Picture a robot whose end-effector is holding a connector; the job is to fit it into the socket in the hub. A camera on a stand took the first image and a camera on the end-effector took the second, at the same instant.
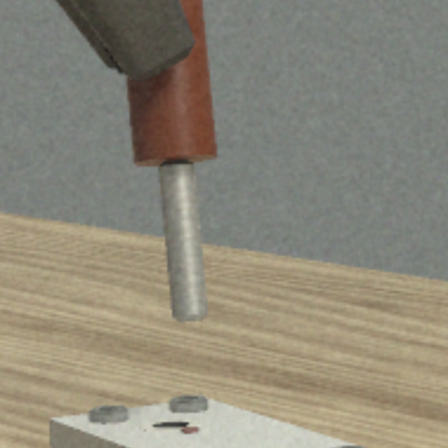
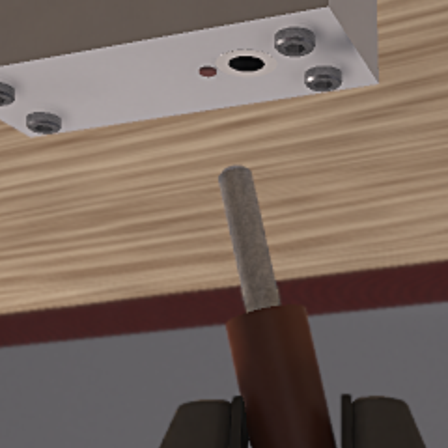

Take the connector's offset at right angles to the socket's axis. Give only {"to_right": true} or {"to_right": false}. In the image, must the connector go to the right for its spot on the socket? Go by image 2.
{"to_right": true}
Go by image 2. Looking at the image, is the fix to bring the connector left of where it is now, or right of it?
The fix is to bring it right.
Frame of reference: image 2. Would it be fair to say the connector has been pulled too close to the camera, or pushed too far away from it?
pushed
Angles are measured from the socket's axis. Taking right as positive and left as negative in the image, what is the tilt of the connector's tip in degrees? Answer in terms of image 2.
-11.5°
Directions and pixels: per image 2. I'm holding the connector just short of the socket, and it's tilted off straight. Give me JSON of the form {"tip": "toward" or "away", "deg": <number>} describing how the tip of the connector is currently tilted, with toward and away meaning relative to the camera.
{"tip": "away", "deg": 3.0}
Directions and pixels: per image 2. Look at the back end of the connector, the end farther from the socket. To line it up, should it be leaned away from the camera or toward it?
Away
